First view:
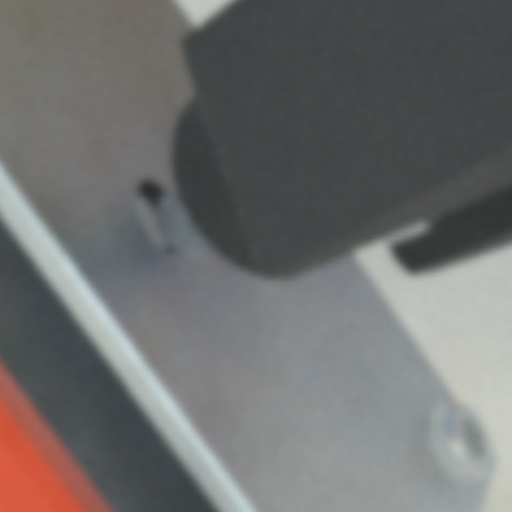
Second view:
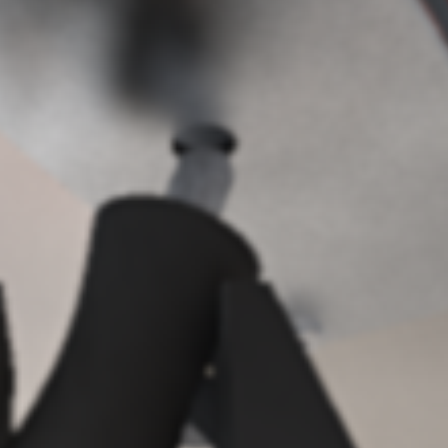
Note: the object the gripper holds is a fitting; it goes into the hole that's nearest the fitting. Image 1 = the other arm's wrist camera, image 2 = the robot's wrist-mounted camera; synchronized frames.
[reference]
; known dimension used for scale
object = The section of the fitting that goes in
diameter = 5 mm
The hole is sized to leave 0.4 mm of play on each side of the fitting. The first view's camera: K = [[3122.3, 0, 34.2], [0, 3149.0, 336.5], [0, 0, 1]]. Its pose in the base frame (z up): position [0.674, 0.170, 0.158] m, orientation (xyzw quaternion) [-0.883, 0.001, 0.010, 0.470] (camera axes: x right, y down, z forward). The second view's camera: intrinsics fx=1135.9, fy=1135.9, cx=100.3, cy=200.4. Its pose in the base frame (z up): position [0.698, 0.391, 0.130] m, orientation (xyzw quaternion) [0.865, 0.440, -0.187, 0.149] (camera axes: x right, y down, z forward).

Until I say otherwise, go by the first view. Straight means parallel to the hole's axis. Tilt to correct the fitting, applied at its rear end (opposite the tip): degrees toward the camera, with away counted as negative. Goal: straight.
-19.4°
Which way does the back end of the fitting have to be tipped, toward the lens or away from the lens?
Away from the lens
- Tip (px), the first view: (178, 227)
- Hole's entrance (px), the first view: (160, 216)
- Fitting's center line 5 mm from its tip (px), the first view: (219, 202)
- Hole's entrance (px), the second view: (203, 145)
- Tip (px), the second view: (209, 161)
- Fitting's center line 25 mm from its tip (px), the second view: (109, 420)
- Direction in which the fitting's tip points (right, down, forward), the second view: [0.34, -0.78, 0.52]
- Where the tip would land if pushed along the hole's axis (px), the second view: (209, 153)
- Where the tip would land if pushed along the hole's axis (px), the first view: (169, 231)
